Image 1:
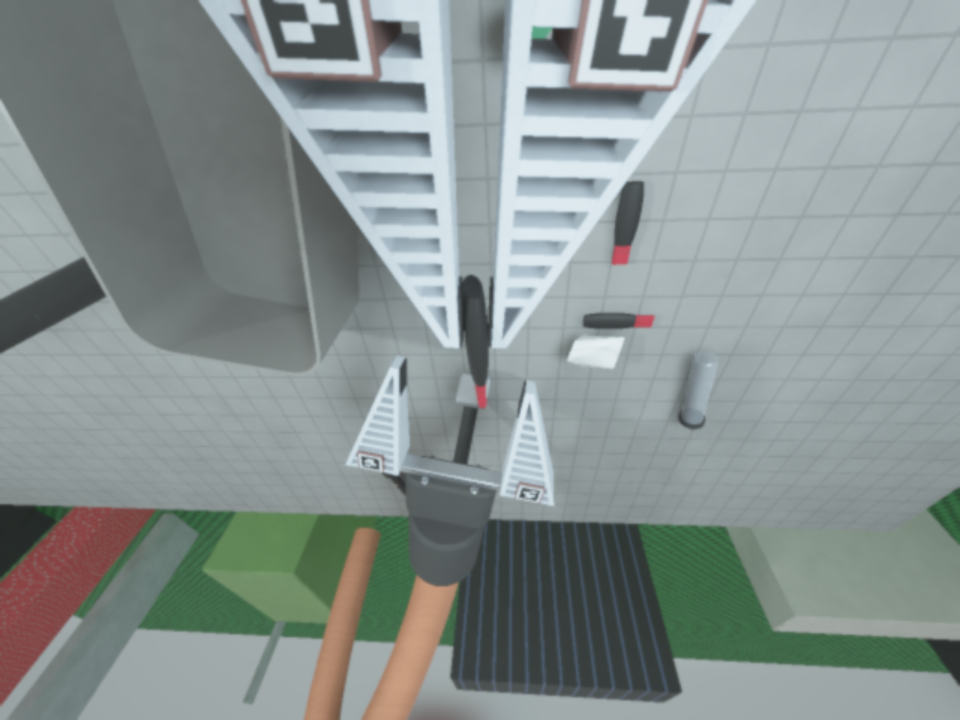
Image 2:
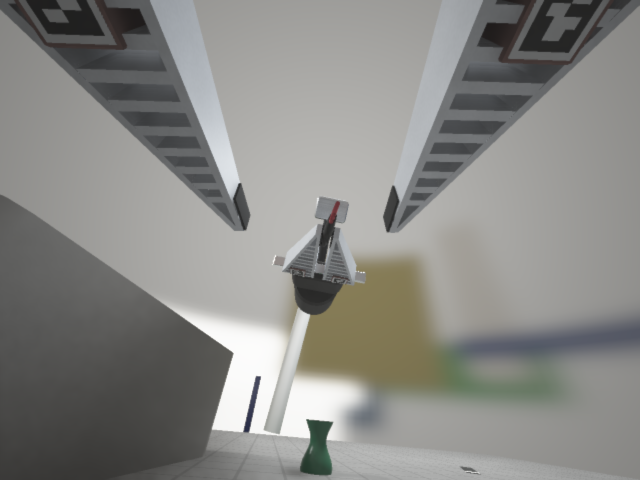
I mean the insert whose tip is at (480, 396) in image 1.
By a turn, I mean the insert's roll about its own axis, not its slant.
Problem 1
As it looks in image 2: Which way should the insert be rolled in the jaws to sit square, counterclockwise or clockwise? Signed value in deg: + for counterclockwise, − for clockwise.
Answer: +10
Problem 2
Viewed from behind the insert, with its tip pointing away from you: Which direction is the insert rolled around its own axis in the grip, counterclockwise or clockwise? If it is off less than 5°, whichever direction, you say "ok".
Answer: Counterclockwise
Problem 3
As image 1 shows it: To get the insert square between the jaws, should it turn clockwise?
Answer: Yes
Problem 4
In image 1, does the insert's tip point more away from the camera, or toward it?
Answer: Away
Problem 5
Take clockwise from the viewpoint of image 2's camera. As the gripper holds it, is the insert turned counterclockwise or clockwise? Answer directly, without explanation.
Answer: Clockwise
